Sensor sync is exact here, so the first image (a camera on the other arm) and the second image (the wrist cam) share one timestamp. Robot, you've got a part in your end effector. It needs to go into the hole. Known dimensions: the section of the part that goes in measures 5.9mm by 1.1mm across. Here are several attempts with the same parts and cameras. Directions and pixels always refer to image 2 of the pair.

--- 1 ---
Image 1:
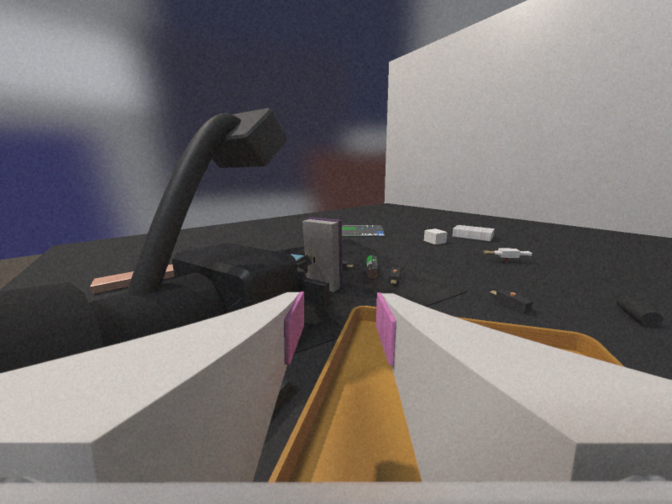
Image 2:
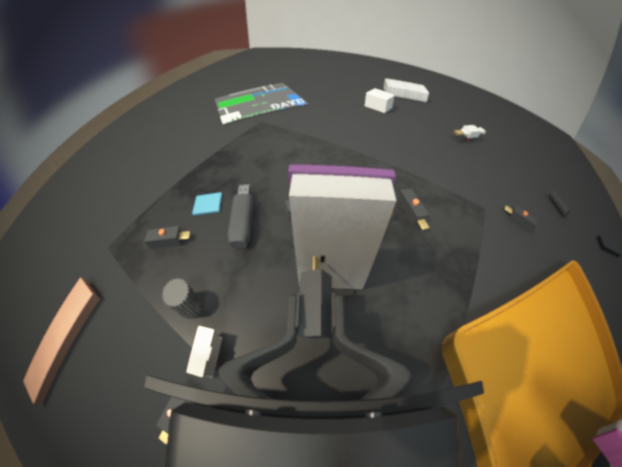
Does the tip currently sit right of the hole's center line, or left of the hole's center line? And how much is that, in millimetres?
3 mm left

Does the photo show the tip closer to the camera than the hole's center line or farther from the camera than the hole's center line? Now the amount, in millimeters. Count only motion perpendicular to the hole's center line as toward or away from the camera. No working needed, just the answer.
3 mm closer

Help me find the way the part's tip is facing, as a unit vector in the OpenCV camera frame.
[0.02, -0.87, 0.48]

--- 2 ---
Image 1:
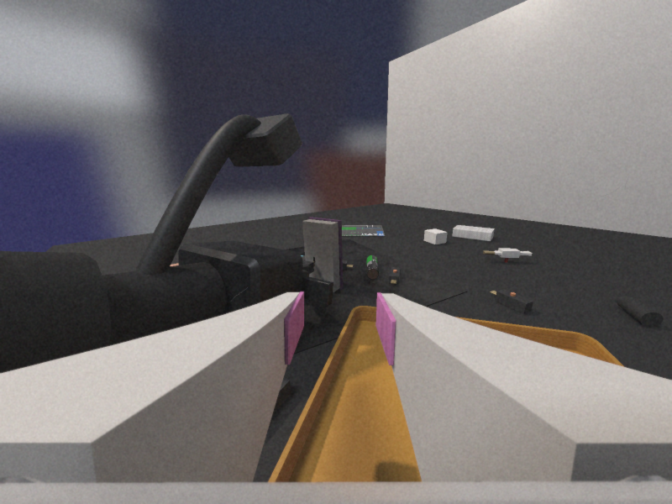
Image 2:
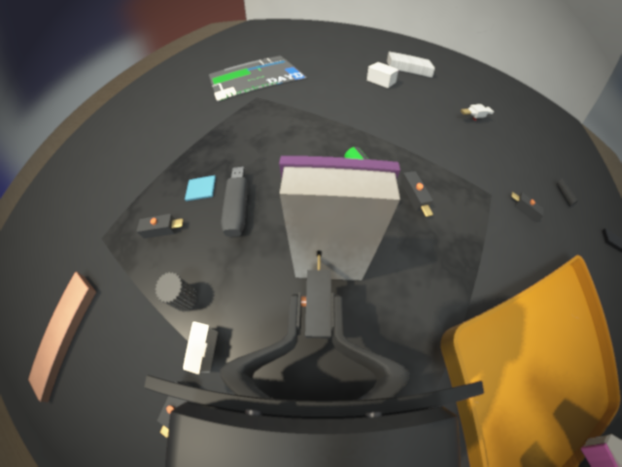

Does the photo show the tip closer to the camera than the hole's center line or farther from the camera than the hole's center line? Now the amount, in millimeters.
4 mm farther

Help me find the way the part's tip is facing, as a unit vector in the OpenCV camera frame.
[0.02, -0.87, 0.48]

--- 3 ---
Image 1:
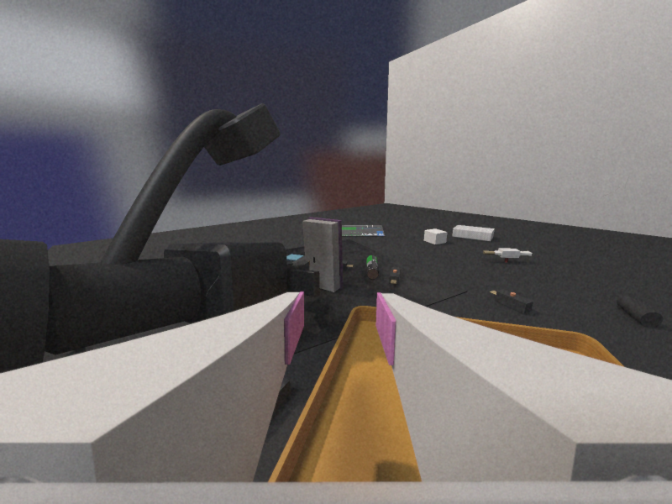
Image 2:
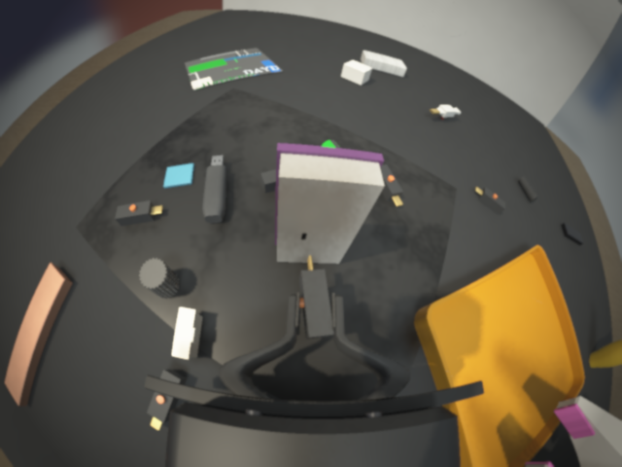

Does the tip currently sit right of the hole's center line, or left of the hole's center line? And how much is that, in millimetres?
2 mm right

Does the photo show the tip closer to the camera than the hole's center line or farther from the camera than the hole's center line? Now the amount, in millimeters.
0 mm

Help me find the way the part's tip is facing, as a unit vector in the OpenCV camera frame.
[-0.12, -0.88, 0.46]

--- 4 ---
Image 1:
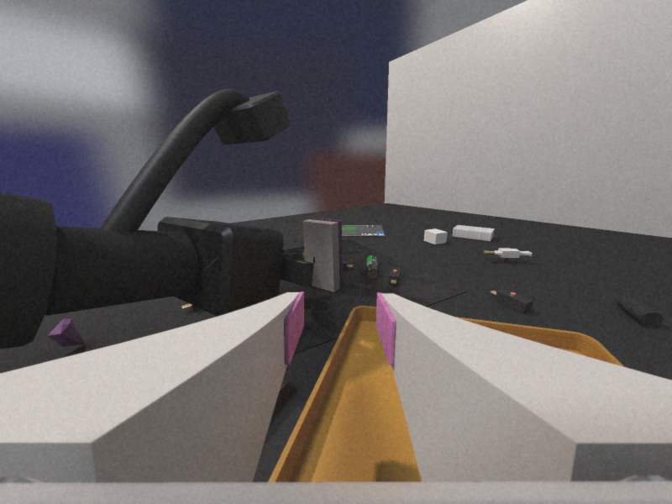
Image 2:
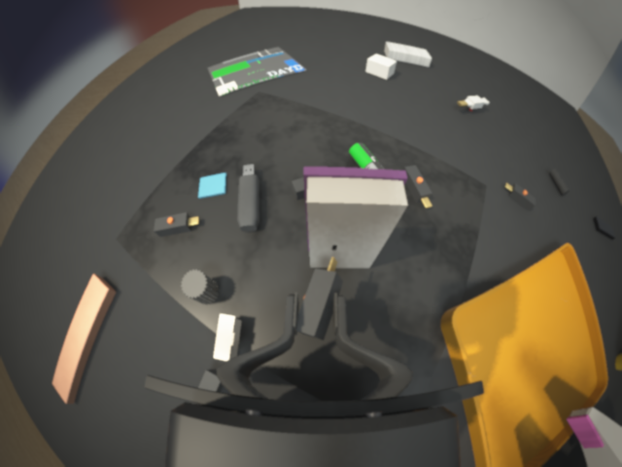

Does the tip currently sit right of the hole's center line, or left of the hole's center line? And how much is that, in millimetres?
0 mm

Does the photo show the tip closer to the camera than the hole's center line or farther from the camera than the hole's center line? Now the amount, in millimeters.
9 mm closer

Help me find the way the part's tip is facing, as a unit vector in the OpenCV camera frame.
[0.33, -0.84, 0.43]

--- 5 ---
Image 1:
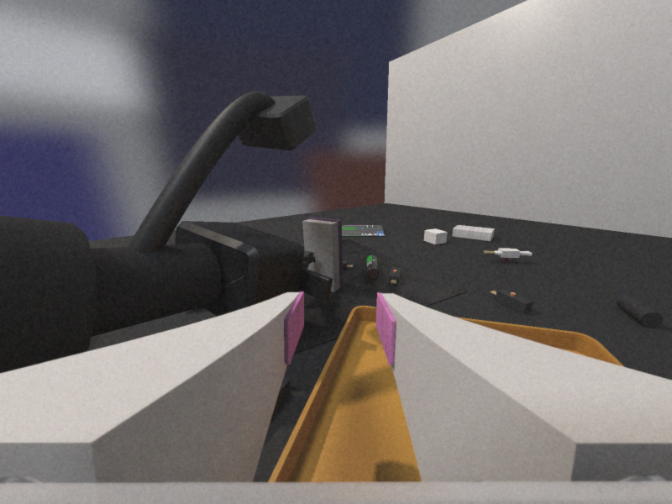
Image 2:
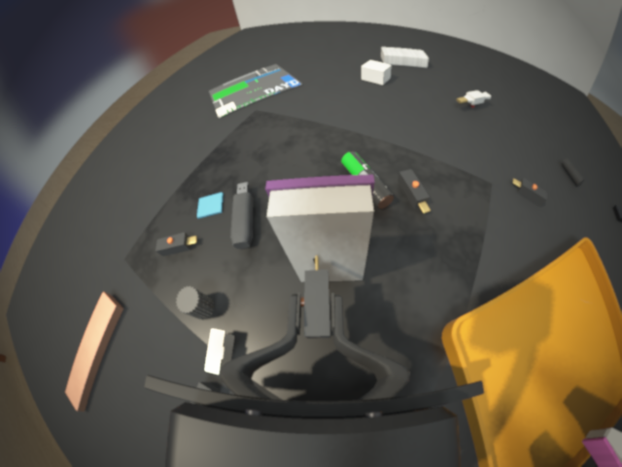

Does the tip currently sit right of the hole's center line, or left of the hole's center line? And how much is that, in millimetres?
1 mm right

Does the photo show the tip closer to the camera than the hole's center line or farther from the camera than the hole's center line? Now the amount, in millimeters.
8 mm closer

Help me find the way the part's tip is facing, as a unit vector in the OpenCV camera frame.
[-0.01, -0.87, 0.49]

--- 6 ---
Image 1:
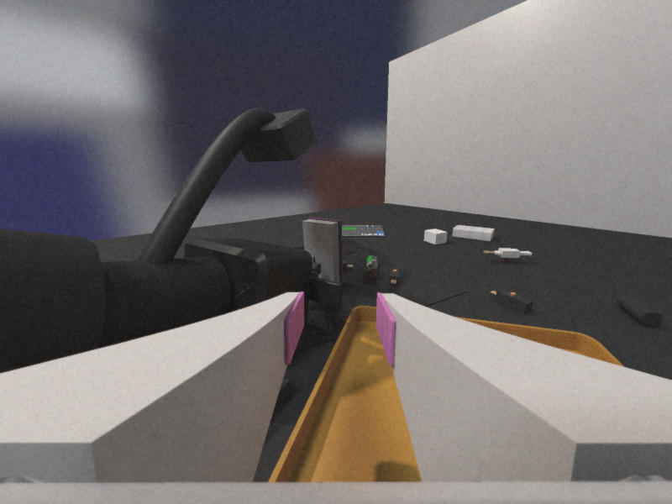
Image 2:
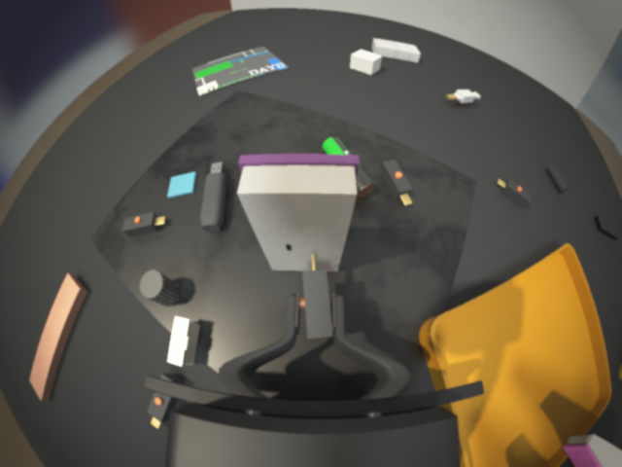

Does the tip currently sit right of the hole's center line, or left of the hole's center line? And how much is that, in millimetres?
11 mm right

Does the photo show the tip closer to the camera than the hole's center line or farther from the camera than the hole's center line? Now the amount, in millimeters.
1 mm farther

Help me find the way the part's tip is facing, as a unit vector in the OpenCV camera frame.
[-0.09, -0.92, 0.38]
